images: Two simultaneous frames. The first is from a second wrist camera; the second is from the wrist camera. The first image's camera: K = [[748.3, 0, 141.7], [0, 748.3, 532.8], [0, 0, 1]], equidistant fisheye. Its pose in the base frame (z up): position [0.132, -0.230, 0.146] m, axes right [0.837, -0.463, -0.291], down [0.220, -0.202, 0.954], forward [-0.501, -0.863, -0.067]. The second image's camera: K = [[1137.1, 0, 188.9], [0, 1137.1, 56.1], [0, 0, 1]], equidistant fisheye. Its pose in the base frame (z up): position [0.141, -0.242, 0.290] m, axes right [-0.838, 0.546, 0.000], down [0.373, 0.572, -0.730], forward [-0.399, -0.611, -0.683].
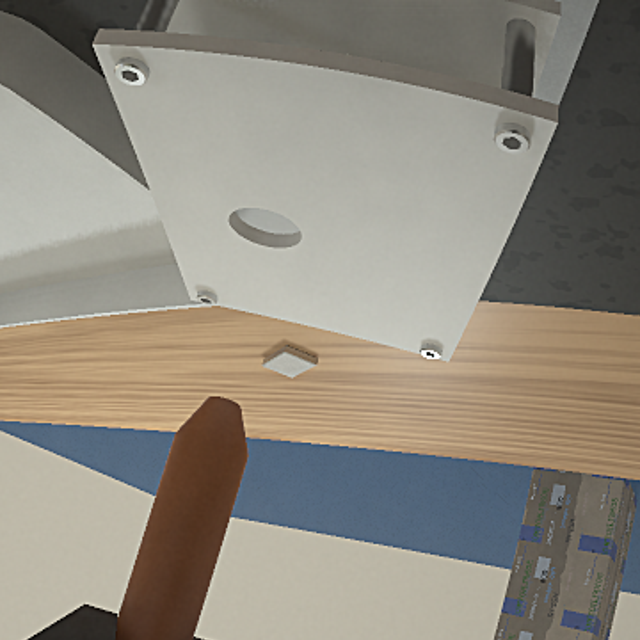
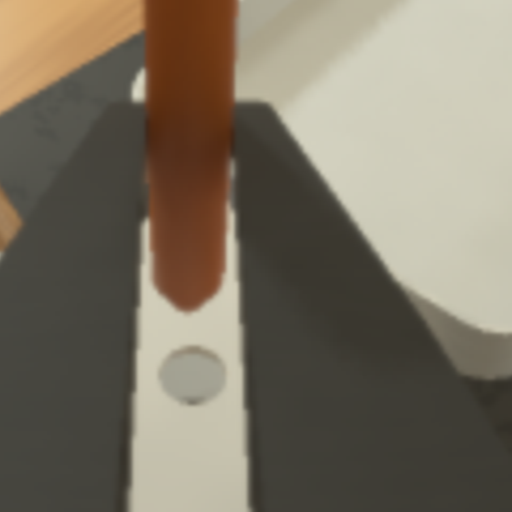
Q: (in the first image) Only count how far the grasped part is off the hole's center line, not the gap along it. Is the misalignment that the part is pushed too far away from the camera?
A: No

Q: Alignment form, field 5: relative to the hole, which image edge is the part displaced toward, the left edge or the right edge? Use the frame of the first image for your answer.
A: Right edge

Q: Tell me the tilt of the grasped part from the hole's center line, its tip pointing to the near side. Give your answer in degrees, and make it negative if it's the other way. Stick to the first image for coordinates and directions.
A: 0
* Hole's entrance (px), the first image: [265, 228]
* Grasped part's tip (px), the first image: [224, 402]
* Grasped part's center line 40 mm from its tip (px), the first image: [158, 617]
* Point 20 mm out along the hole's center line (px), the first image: [240, 313]
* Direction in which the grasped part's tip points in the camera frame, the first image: [0.30, -0.95, 0.07]
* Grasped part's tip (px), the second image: [187, 299]
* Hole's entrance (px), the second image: [192, 374]
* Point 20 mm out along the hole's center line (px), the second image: [193, 326]
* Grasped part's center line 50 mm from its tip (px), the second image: [189, 118]
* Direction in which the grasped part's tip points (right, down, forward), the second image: [-0.01, 0.73, 0.68]
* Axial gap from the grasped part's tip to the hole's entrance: 40.4 mm
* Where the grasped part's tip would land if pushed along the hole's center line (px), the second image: [187, 403]
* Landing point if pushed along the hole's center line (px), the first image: [278, 214]

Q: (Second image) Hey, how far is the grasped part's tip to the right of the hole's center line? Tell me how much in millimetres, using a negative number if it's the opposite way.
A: -1.1
